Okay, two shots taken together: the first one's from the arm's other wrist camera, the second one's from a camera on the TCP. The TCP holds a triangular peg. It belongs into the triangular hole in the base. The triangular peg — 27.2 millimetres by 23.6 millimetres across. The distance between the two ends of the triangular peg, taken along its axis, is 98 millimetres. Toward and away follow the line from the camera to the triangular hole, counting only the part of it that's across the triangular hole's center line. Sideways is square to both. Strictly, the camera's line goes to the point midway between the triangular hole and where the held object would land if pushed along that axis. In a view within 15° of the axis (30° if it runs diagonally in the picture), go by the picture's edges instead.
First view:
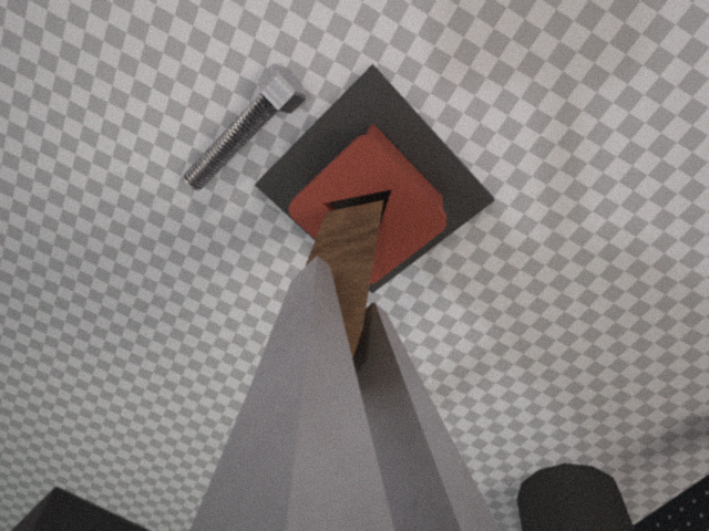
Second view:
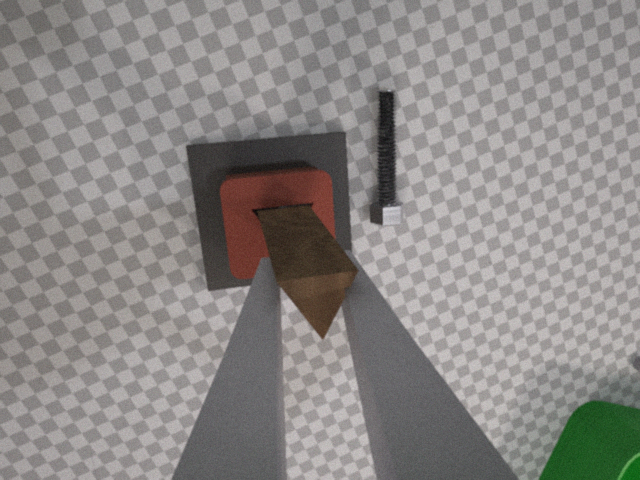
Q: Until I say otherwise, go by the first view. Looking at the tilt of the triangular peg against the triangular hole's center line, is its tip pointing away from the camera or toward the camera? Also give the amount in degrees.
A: away, 1°
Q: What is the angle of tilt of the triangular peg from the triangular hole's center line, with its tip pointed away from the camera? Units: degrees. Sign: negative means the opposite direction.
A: 1
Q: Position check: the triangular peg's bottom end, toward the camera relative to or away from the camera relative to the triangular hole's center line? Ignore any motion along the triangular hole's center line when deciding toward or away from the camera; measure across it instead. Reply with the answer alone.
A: away
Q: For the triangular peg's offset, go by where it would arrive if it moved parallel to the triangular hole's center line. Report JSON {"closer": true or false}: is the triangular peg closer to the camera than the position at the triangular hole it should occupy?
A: {"closer": false}
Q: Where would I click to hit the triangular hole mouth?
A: (362, 215)
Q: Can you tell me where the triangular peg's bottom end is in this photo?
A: (358, 221)
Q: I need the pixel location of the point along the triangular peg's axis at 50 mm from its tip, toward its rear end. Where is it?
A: (345, 276)
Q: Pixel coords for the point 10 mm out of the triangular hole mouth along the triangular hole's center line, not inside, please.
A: (359, 224)
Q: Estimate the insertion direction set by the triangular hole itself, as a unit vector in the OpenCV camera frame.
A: [0.12, -0.50, 0.86]
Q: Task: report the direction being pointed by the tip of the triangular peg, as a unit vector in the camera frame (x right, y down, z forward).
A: [0.11, -0.49, 0.86]
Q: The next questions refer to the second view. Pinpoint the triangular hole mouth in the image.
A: (284, 223)
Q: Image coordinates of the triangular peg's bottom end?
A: (284, 222)
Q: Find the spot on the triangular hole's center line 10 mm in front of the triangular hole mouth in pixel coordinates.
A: (286, 228)
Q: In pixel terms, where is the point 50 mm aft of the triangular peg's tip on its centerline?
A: (298, 252)
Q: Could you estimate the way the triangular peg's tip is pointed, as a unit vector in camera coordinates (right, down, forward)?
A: [-0.19, -0.29, 0.94]
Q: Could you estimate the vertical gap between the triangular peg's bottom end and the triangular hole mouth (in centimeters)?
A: 0.5 cm
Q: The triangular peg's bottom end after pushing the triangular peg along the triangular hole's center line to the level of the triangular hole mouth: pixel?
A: (283, 220)
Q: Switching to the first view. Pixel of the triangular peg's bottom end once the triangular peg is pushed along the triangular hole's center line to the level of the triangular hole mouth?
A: (359, 217)
